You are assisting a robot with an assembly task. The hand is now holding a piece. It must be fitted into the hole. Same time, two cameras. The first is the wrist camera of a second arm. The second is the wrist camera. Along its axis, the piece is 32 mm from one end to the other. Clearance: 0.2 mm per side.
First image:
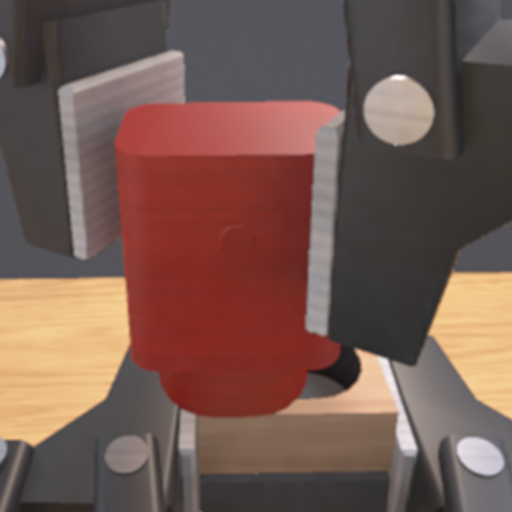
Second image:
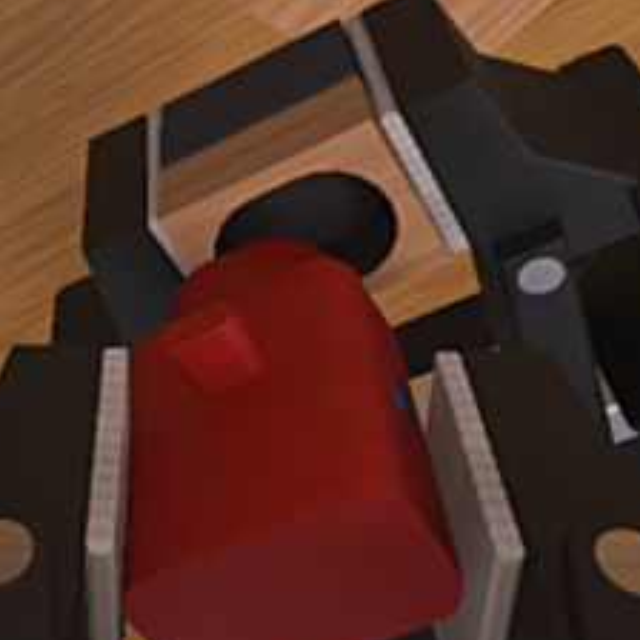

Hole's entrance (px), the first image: (288, 360)
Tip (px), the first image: (232, 376)
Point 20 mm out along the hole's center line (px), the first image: (294, 217)
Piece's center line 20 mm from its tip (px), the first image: (233, 232)
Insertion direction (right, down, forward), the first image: [0.01, 0.94, 0.35]
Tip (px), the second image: (256, 297)
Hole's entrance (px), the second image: (305, 240)
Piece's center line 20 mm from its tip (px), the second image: (276, 461)
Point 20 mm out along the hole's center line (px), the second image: (331, 391)
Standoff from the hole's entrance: 0.4 mm
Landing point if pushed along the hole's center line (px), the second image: (256, 294)
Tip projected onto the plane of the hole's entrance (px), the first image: (232, 379)

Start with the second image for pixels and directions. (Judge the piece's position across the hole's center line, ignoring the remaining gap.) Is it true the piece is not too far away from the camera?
No

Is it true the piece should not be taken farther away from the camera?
Yes

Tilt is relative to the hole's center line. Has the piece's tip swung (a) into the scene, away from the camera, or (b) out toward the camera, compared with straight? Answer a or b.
b

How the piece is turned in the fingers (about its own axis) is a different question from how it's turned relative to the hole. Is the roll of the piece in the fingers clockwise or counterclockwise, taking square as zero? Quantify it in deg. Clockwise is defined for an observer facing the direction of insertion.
Counterclockwise, 30 deg

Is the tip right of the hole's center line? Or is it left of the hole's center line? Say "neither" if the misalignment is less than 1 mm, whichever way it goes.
Left

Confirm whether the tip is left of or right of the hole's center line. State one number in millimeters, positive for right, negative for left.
-5.4

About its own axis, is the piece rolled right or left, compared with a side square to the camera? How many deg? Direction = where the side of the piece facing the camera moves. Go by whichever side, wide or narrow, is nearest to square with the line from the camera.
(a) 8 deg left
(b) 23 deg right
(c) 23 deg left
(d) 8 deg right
c

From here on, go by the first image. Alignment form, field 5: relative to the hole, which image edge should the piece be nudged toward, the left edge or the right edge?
Right edge

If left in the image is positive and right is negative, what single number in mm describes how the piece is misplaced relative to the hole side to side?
+6.8 mm
